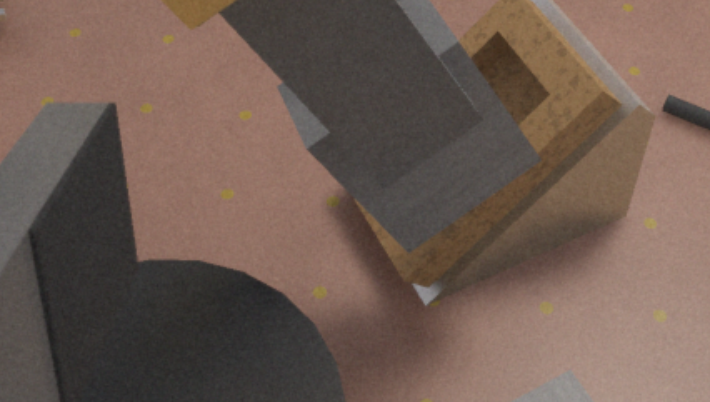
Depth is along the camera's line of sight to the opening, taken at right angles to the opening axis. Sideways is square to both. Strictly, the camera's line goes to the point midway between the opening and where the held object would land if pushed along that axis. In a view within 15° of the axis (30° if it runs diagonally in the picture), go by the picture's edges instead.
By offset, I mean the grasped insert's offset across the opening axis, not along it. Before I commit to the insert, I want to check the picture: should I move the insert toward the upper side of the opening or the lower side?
Move it toward the upper side in the picture.

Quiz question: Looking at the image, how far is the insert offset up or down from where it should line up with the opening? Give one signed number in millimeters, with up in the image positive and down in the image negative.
-12 mm

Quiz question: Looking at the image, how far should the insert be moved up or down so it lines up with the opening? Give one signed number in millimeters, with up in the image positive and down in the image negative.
+12 mm

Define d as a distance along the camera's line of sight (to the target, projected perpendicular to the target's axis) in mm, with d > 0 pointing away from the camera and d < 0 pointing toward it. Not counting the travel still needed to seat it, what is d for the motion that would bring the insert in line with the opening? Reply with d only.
14

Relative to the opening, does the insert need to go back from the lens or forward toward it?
Back from the lens, 14 mm.

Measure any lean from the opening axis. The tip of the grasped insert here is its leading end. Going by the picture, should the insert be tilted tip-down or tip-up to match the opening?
tip-up
